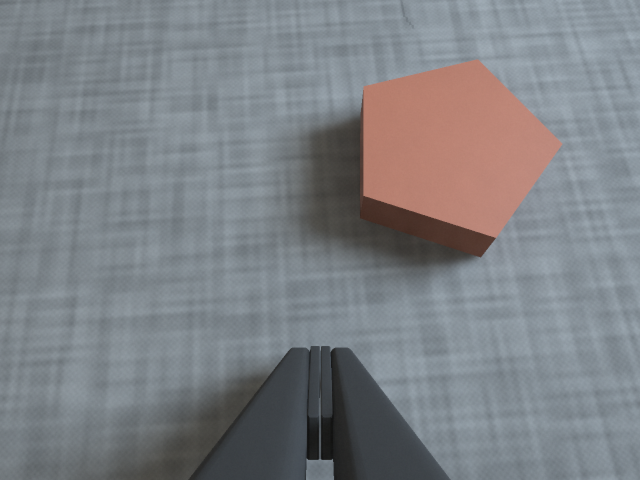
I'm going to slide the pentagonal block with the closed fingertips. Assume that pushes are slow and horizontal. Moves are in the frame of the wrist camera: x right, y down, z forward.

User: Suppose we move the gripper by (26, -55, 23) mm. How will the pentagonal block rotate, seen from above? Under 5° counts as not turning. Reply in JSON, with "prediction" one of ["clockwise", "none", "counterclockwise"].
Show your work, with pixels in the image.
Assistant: The push goes from (320, 363) to (408, 159).
In the image, it goes mostly up.
The center of mass is at (446, 154). Projected to the push's height, it's at (444, 159).
The push's line passes left of the center of mass.
Pushing up, left of the center of mass, turns it clockwise.
Answer: {"prediction": "clockwise"}
